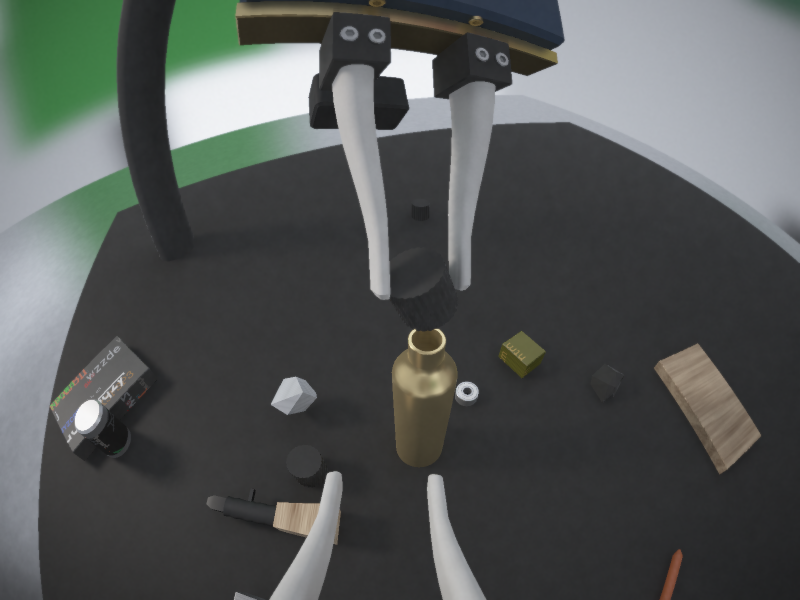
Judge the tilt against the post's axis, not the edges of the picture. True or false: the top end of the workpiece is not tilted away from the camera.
True

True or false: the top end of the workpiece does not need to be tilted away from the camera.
False

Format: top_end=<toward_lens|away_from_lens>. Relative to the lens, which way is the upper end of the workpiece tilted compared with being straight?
top_end=toward_lens

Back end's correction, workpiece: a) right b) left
a

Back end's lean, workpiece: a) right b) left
b
